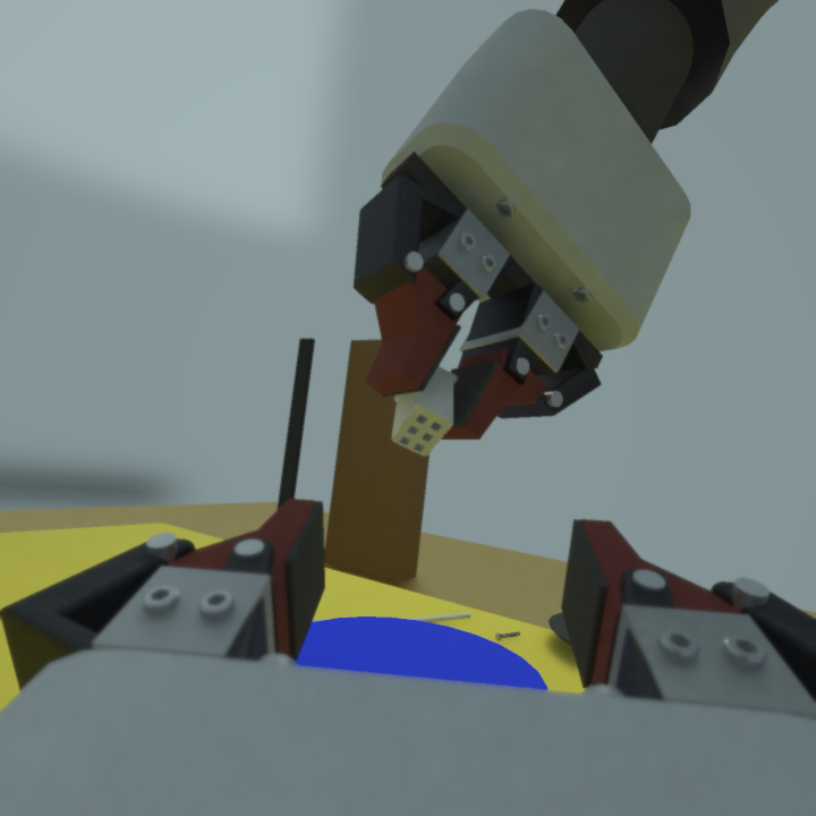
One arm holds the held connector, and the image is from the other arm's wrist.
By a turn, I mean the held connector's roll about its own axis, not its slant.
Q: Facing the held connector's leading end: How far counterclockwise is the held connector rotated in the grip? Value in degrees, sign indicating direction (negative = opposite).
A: 15

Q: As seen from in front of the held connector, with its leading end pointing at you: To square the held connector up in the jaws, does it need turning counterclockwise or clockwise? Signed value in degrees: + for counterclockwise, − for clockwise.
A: -15
